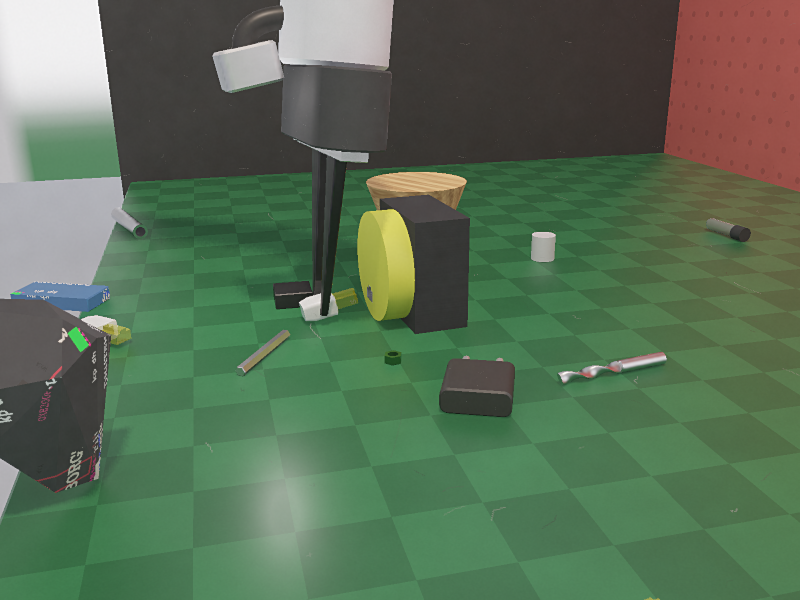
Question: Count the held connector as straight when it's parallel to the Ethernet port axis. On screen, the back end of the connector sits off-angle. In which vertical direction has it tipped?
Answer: Down
